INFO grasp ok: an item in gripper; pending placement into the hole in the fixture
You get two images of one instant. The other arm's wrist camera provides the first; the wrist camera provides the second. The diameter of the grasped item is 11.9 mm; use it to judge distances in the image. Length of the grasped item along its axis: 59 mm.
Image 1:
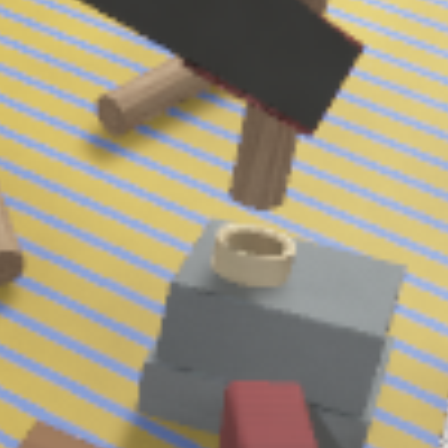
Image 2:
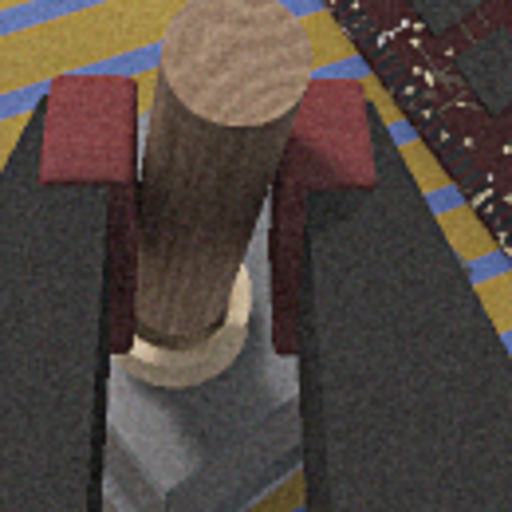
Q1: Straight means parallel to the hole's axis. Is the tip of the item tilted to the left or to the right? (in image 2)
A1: The tip is tilted to the left.
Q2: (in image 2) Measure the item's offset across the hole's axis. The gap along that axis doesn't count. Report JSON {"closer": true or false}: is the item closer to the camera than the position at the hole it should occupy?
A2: {"closer": true}
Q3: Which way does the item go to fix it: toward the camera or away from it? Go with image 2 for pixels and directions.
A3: Away from the camera, 3 mm.
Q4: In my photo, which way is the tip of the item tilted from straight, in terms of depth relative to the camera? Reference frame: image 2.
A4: Away from the camera
